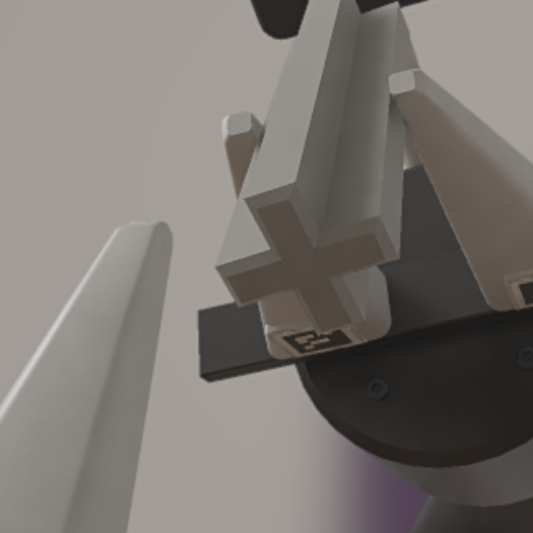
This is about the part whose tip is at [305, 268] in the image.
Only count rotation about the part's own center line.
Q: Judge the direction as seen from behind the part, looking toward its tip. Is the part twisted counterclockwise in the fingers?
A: No
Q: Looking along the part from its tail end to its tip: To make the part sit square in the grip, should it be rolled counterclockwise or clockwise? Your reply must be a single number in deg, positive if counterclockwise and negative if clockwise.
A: 4.7
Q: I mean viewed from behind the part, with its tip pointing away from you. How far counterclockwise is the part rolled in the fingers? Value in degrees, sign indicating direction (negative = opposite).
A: -4.7
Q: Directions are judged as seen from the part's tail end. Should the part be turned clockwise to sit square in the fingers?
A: No
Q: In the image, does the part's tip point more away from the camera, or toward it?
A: Toward
